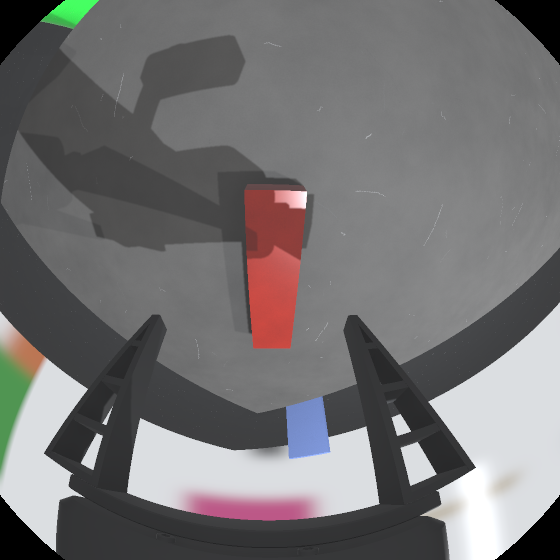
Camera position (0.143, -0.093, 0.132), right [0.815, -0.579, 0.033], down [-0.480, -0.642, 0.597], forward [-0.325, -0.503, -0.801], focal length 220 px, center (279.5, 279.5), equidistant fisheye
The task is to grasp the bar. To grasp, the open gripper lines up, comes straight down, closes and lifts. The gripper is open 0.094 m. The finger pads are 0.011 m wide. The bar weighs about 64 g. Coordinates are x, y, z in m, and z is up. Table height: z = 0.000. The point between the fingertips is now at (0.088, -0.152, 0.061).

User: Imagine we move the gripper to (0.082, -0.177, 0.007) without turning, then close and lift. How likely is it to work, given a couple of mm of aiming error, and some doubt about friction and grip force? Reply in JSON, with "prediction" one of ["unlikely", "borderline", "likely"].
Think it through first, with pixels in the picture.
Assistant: Open fingertips: (210, 292) and (334, 291)
Their height above the table: 0.007 m
Way in: clear.
The fingers overlap it by 0.008 m from their tips.
Width at the pads: 0.032 m
Once gripped, the pads press on it head-on.
Weight: about 64 g
Center of mass: (273, 283), 0.009 m horizontally from the middle of where it's gripped
The pads can hold that.
Answer: {"prediction": "likely"}
